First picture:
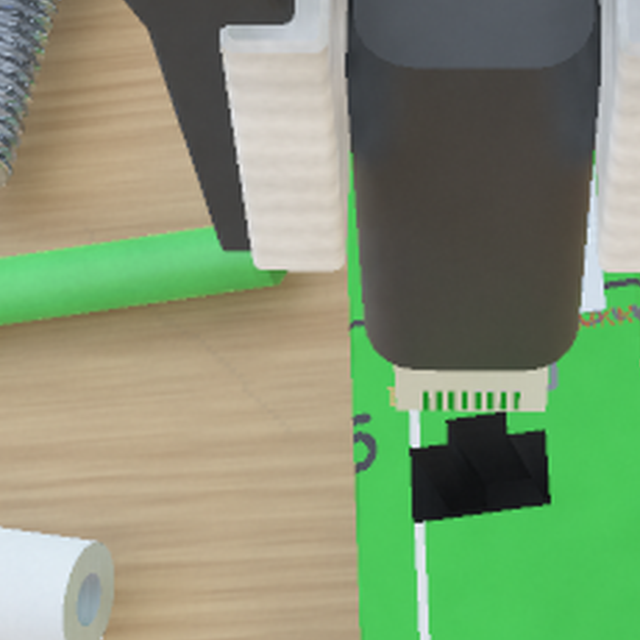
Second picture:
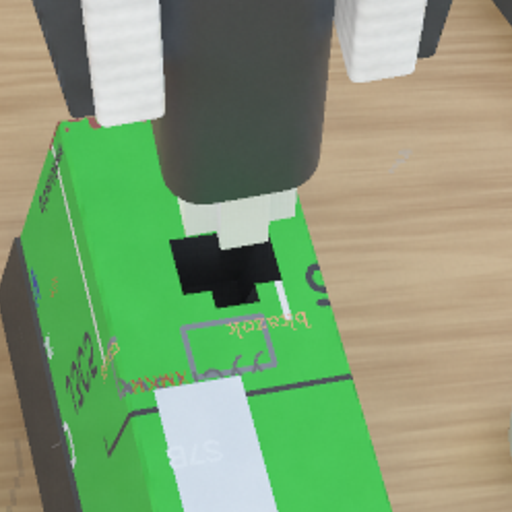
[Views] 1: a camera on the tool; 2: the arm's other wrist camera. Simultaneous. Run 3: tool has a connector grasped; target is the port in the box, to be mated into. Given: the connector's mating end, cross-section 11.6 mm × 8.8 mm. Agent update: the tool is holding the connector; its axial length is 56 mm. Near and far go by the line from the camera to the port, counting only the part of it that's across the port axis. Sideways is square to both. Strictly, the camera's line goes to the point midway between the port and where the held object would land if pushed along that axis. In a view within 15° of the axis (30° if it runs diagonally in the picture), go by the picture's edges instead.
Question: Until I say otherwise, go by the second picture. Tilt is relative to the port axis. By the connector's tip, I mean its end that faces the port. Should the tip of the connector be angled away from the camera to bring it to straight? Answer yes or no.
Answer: no
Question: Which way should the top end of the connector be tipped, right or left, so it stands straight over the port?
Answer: It should be tipped right.
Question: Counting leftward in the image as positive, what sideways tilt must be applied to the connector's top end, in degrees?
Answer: -11°
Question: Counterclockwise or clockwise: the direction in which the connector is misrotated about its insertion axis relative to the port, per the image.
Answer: clockwise
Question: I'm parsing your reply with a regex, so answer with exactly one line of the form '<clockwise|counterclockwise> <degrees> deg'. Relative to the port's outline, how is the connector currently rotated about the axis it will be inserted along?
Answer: clockwise 3 deg
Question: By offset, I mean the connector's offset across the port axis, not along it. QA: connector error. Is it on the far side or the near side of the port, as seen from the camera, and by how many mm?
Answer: Near side, 2.9 mm
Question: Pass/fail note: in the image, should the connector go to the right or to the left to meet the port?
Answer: To the right
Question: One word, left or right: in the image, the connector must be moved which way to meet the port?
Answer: right
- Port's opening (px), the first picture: (479, 476)
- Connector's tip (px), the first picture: (471, 374)
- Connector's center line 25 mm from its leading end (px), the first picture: (472, 223)
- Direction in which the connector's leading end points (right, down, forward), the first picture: [-0.03, 0.46, 0.89]
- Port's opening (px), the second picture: (225, 260)
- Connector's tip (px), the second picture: (234, 199)
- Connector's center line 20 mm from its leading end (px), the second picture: (235, 113)
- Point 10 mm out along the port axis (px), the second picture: (246, 221)
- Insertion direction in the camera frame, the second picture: [-0.25, 0.50, 0.83]
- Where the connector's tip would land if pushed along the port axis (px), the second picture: (197, 271)
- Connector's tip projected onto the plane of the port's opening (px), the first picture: (520, 461)
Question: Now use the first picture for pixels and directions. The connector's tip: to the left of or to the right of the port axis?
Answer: Right
